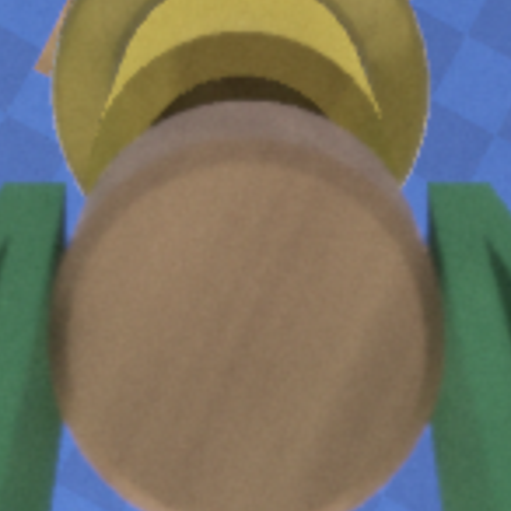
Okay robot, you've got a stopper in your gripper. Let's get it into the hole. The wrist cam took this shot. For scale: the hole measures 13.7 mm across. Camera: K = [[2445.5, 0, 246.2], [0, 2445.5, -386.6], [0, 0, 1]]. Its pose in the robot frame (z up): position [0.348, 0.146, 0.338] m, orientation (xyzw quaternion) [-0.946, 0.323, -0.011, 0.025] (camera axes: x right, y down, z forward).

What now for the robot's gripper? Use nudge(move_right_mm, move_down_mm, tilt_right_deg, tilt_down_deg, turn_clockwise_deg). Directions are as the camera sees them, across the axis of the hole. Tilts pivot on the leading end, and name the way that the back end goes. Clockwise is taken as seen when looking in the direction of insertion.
nudge(-0.3, 0.3, 0, 0, 0)
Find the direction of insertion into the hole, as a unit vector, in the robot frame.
[0.00, 0.00, -1.00]
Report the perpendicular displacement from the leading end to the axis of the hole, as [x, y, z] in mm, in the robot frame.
[-0.4, 0.0, 0.0]
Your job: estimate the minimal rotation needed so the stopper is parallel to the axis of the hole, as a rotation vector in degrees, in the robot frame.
[0, 0, 0]
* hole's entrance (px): [241, 187]
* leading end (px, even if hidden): [246, 194]
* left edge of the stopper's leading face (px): [158, 194]
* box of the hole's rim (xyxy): [131, 75, 352, 299]
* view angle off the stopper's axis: 10°
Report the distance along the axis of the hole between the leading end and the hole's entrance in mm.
Can't tell exactly from nearly end-on: about 0 to 9 mm. A side view would help.
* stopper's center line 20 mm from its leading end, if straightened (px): [248, 264]
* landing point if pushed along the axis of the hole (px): [246, 182]
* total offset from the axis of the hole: 0.4 mm
